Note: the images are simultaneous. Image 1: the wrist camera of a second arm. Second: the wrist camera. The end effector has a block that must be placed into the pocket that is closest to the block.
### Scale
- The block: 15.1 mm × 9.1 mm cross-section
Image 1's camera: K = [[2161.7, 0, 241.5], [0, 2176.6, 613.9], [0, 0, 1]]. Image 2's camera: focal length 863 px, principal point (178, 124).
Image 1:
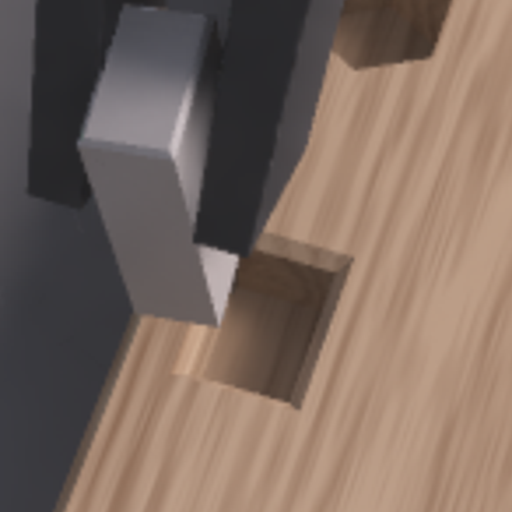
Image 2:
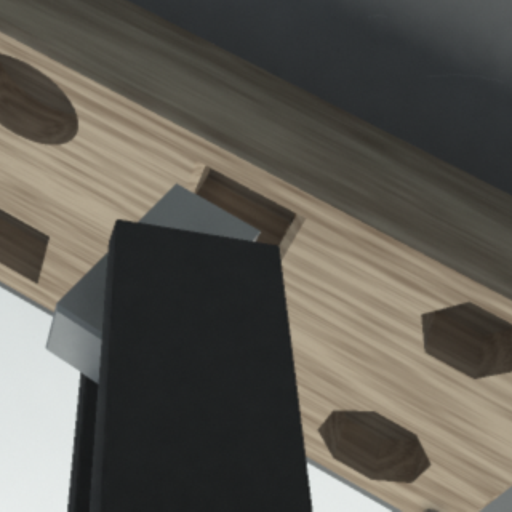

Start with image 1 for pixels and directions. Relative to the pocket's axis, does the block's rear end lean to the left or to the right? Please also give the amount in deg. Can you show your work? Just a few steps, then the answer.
Tip at (195, 259)
30 mm back along its center line: (151, 98)
If it were straight, that would be at (198, 76)
The difference has a component of 45.4 px to the left
At about 10.9 px/mm, that's 45.4 / 10.9 = 4.2 mm
Its rear end leans asin(4.2 / 30) = 8° that way, so its tip points to the right
Final answer: 8° left
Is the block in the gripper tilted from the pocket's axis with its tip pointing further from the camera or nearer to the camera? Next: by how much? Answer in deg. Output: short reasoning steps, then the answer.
Tip at (195, 259)
30 mm back along its center line: (151, 98)
If it were straight, that would be at (198, 76)
The difference has a component of 21.4 px nearer to the camera
At about 8.94 px/mm, that's 21.4 / 8.94 = 2.4 mm
Its rear end leans asin(2.4 / 30) = 5° that way, so its tip points further from the camera
Final answer: 5° further
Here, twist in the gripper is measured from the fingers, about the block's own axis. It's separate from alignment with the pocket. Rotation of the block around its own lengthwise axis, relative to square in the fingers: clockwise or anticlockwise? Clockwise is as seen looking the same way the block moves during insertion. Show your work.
Across its tip, its midline runs from (159, 253) to (232, 265)
Square in the fingers, that would run from (160, 250) to (231, 267)
So it's rolled about 4° anticlockwise
Final answer: anticlockwise
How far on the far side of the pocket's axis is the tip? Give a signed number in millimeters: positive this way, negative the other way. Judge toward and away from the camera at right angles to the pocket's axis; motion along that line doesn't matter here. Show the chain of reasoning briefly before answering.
Image 1: tip at (195, 259), pocket at (263, 314)
Image 2: tip at (211, 225), pocket at (237, 216)
Let g be the gap along the axis, d the offset away from image 1's camera, and s the offset to the right in image 1
s ≈ -7.5 mm
In image 1 it looks 5.2 mm out along the axis: 0.53 g + 0.85 d + 0.03 s = 5.2
In image 2 it looks 3.4 mm out along the axis: 0.73 g - 0.21 d + 0.65 s = 3.4
Solving: g = 11.2 mm, d = -0.6 mm
Final answer: -0.6
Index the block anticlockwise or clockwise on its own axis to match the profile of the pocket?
clockwise
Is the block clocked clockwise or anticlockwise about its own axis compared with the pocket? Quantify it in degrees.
4° anticlockwise
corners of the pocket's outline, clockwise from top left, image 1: (238, 236), (336, 264), (289, 396), (188, 366)
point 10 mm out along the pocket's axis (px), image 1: (267, 263)
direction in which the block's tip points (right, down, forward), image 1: [0.11, 0.33, 0.94]
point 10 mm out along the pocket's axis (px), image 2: (215, 254)
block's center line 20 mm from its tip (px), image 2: (148, 298)
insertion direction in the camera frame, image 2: [0.41, -0.56, 0.72]
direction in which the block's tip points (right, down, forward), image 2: [0.47, -0.42, 0.77]
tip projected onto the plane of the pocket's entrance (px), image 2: (236, 182)
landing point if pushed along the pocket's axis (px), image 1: (194, 316)
